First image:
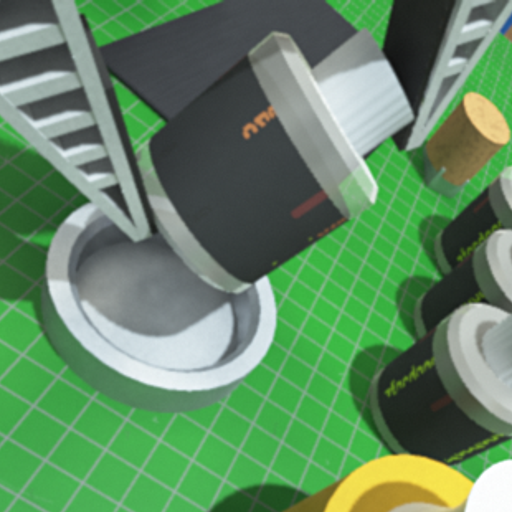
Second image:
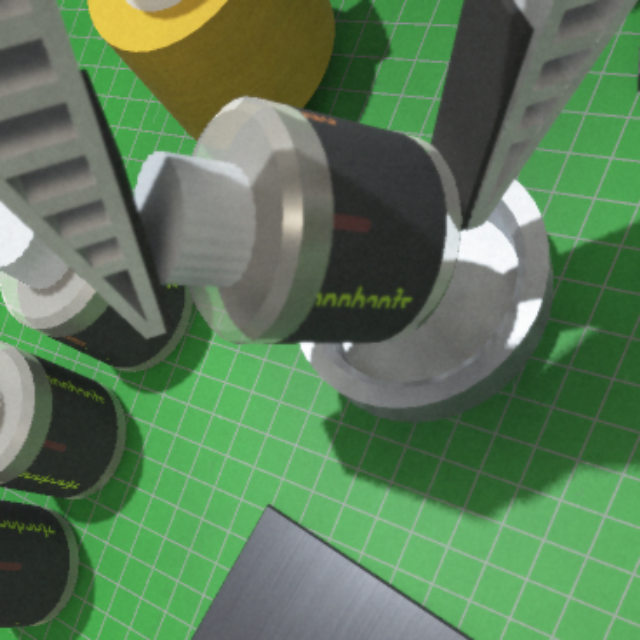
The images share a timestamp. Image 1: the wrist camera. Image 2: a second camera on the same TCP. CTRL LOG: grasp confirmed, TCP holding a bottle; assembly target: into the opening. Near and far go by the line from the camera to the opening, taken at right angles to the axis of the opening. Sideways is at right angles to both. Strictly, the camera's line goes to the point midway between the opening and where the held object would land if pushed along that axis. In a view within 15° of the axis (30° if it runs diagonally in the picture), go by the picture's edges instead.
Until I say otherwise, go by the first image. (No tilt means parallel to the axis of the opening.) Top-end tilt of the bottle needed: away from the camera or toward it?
The top end needs tilting 23° toward the camera.
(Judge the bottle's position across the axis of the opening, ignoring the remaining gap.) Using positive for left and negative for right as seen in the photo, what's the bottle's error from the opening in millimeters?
+2.3 mm
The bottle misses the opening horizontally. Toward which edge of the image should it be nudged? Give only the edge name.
right
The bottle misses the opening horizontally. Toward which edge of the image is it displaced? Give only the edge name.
left
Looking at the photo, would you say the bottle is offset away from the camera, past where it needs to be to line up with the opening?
Yes
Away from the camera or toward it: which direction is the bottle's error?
Away from the camera.
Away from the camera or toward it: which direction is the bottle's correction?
Toward the camera.
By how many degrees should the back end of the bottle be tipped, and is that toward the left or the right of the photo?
25°, toward the left.
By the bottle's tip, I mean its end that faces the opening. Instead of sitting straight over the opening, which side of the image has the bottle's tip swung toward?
Left
